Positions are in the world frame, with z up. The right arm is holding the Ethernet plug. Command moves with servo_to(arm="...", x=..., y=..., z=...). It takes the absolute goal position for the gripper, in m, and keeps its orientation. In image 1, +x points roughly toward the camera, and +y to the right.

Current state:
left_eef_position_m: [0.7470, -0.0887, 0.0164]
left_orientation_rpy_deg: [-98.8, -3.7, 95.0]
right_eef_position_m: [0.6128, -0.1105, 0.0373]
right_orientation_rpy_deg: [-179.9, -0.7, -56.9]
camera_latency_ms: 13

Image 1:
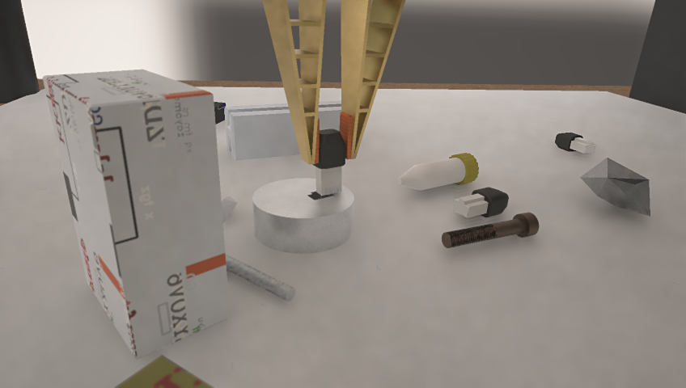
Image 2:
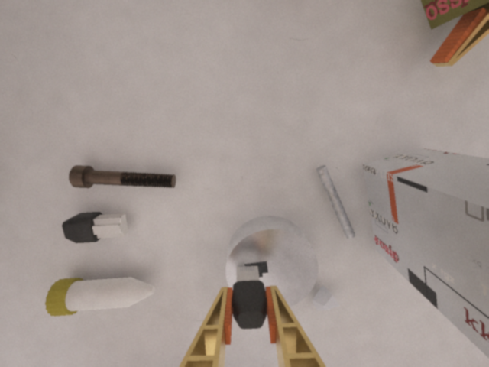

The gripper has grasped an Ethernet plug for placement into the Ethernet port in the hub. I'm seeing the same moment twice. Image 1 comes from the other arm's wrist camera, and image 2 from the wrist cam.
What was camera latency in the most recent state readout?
13 ms

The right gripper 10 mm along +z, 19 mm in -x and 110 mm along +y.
servo_to(arm="right", x=0.5938, y=-0.0005, z=0.0473)
